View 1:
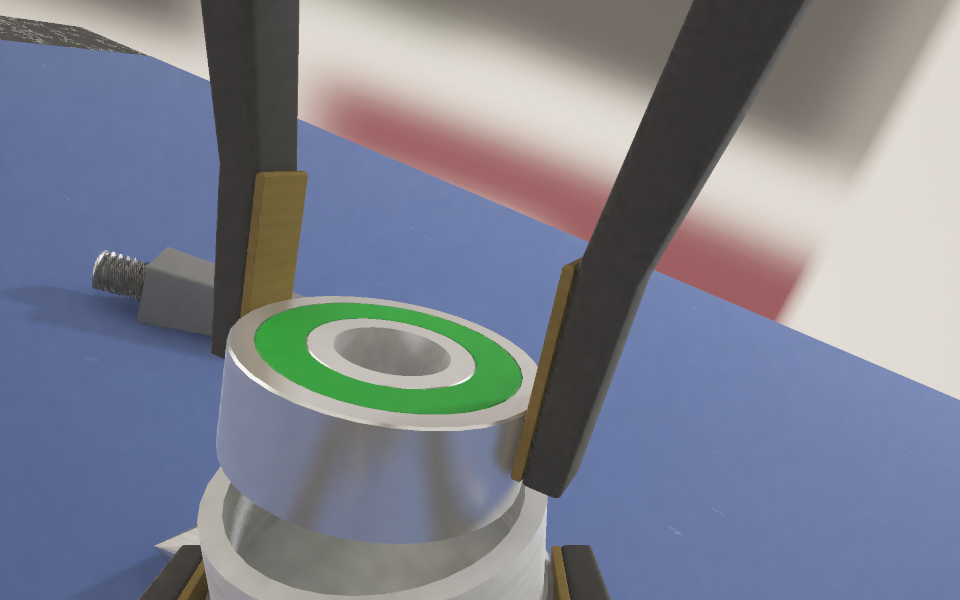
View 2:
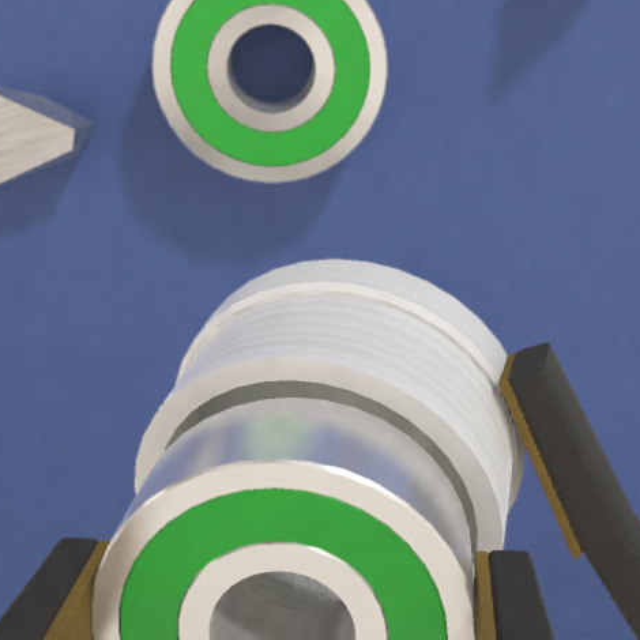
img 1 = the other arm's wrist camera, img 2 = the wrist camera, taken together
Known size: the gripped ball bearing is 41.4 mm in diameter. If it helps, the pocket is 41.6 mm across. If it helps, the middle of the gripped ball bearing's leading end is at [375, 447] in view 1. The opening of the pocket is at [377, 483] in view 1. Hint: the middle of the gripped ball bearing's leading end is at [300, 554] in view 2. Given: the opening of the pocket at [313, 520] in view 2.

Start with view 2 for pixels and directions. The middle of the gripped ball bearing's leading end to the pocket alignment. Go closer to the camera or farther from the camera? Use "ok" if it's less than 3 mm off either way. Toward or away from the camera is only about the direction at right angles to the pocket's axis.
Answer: ok
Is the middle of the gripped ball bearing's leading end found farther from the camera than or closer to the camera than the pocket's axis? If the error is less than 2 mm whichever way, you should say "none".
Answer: none
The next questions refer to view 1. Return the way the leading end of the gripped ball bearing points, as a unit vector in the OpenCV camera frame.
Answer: [-0.20, 0.94, 0.29]
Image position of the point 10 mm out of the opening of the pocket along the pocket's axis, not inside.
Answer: [373, 422]
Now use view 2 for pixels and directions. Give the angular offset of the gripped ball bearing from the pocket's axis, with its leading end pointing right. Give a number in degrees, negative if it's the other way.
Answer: -5
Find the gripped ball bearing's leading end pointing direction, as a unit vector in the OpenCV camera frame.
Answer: [0.04, -0.27, 0.96]
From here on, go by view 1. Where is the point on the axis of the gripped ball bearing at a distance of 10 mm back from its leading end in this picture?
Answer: [386, 381]
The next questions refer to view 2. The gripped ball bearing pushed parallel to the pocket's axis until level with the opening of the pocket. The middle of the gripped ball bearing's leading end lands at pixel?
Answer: [313, 520]
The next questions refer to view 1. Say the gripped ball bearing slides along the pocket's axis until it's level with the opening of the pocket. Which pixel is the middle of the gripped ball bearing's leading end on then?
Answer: [377, 483]
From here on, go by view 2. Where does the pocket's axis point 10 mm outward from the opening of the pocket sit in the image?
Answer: [291, 578]
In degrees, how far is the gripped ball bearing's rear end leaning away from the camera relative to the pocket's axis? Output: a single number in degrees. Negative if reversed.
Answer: -12
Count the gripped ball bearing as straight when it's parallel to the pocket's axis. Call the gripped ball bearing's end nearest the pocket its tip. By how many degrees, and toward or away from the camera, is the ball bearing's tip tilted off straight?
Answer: 12 degrees, away from the camera.
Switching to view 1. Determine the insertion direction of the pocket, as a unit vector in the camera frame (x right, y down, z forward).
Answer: [0.00, 0.93, 0.38]
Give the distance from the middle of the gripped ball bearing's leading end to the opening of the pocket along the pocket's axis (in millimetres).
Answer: 6.1 mm
